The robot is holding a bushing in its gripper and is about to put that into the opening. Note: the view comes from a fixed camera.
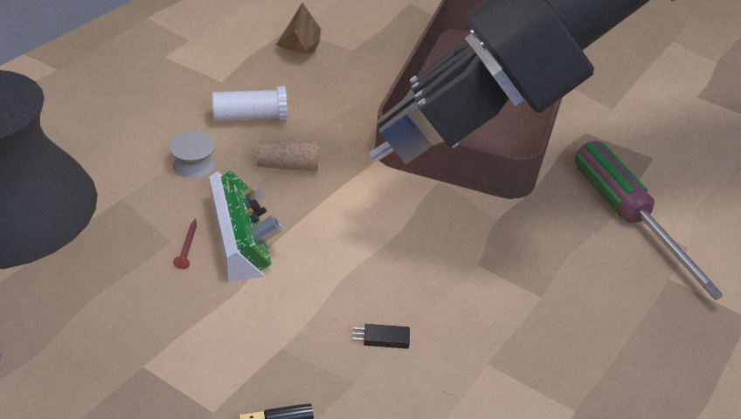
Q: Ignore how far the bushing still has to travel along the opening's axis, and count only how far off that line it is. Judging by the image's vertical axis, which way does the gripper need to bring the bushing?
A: Down
